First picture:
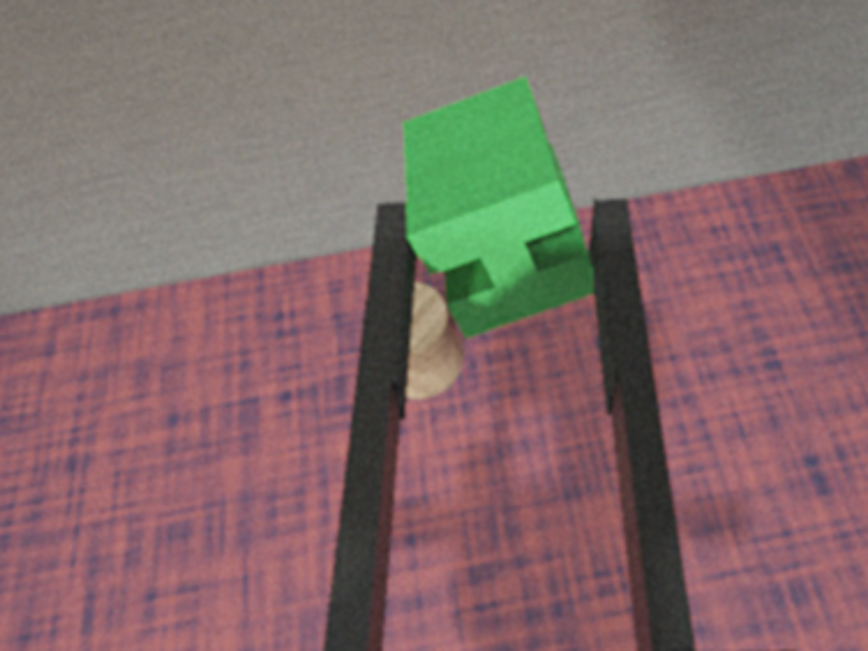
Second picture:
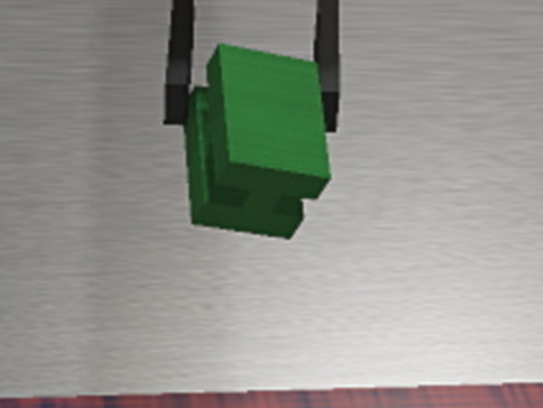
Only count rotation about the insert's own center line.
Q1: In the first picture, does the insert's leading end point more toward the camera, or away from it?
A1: Away
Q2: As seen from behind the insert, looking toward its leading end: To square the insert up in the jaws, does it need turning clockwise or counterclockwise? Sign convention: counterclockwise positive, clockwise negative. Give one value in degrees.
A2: -19
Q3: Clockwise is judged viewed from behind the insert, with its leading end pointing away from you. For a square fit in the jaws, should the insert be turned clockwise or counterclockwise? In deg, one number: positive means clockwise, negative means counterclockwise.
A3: 19
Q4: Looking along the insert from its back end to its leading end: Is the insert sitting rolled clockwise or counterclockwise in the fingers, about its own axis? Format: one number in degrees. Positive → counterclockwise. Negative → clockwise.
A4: 19
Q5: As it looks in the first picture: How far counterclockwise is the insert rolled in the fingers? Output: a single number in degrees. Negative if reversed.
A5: 19
